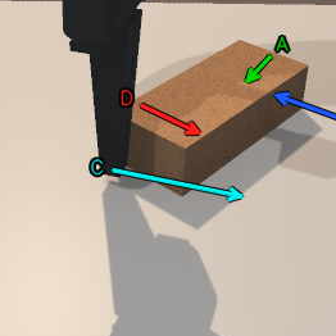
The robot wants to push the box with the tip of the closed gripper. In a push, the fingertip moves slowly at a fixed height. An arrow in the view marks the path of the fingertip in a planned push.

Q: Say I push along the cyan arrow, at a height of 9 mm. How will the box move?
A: It slides, and turns counterclockwise by about 20° (seen from above).
